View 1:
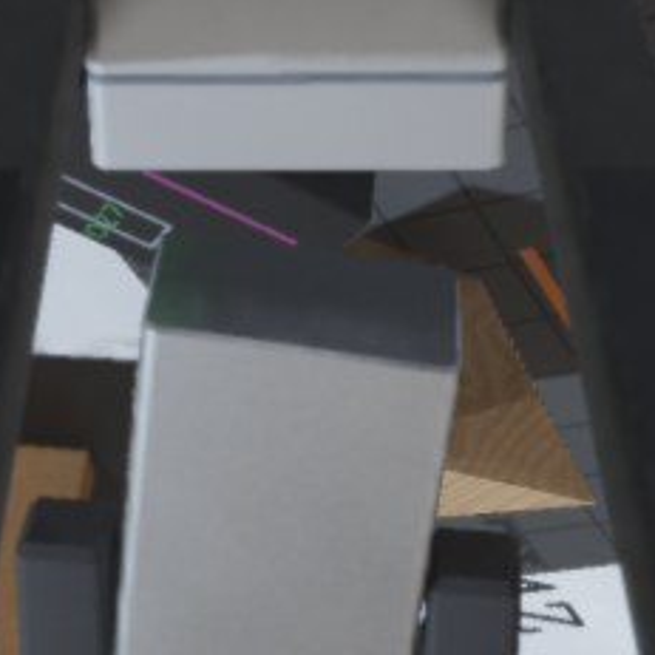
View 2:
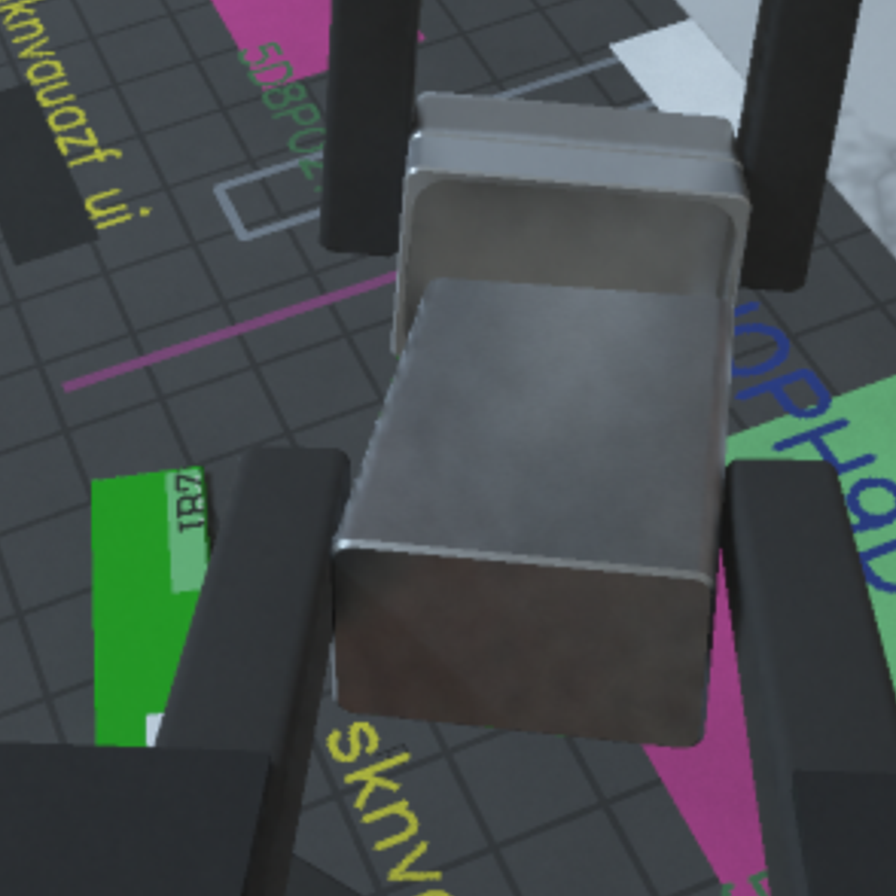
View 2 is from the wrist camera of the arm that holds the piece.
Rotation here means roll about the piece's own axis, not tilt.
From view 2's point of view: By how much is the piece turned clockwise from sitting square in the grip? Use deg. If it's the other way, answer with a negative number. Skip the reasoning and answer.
+1
